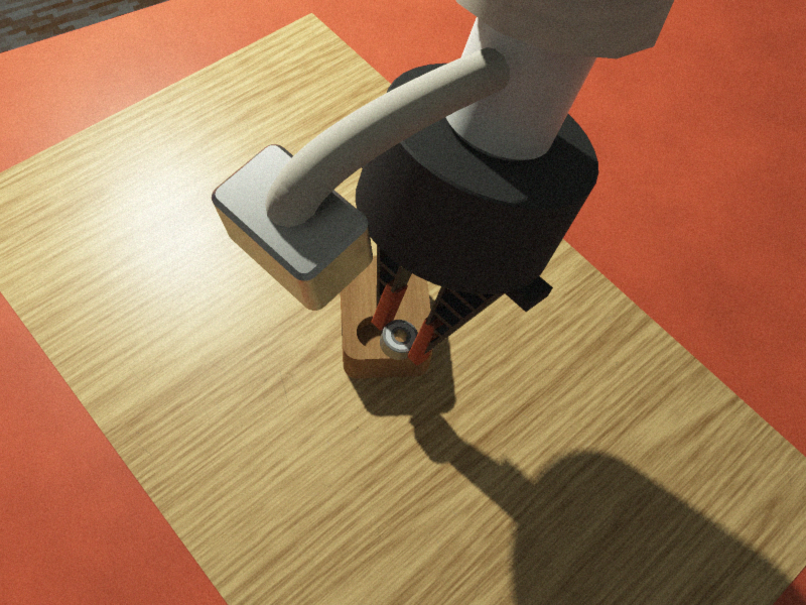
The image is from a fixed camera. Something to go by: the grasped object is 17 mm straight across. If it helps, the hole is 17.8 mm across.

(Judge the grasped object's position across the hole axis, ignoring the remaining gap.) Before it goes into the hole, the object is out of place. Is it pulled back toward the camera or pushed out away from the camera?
Pulled back

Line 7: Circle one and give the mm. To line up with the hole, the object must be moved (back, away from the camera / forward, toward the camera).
Back, away from the camera, 10.0 mm

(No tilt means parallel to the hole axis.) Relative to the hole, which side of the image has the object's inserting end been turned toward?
Left

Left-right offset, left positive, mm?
-11.2 mm

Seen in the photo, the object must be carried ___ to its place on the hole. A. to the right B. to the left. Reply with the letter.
B
